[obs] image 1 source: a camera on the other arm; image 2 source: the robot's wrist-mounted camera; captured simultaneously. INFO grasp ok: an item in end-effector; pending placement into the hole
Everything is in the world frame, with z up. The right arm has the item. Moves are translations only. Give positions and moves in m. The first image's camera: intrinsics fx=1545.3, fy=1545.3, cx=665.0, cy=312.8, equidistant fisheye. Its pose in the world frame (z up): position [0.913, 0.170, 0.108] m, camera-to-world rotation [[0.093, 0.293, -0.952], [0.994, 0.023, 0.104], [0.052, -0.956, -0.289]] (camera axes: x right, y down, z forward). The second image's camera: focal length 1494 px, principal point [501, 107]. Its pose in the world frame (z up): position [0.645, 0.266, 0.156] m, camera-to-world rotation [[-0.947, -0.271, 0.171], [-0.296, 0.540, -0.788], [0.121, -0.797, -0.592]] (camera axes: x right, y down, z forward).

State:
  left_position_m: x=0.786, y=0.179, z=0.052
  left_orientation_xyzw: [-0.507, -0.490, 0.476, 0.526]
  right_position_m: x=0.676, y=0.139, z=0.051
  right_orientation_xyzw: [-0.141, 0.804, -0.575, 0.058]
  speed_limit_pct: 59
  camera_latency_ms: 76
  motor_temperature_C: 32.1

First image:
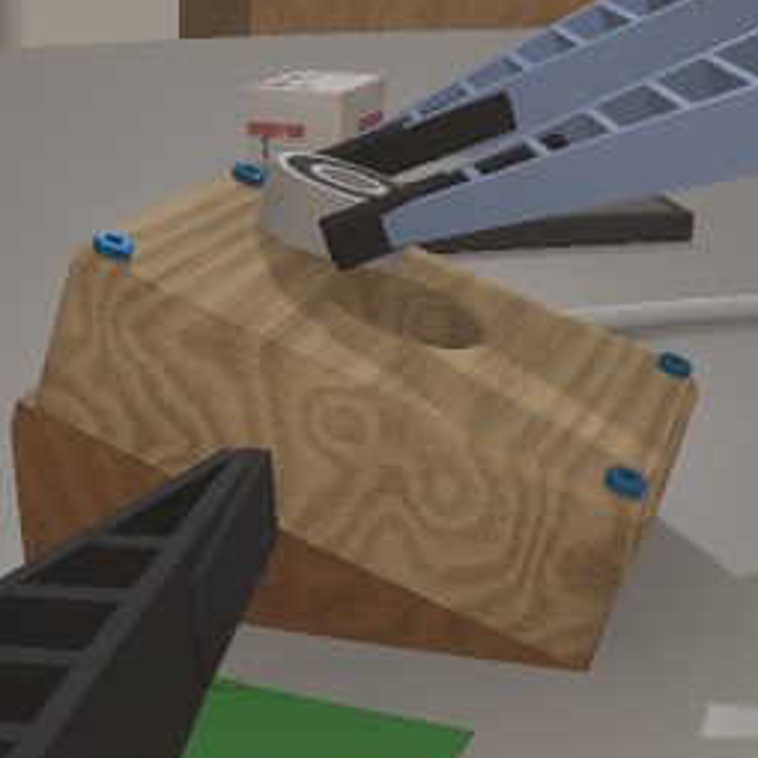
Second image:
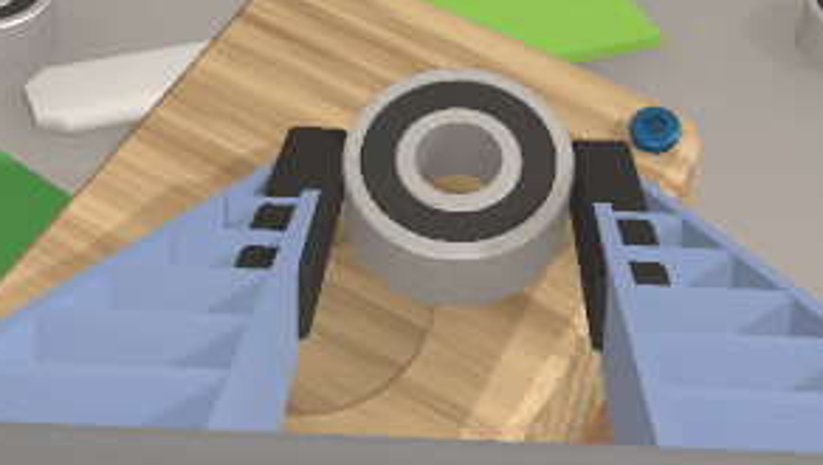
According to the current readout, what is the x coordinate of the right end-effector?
0.676 m
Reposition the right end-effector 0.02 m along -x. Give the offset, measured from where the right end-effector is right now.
x=-0.020, y=0.000, z=0.000
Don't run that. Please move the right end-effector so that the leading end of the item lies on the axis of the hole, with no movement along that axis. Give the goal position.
x=0.687, y=0.153, z=0.045
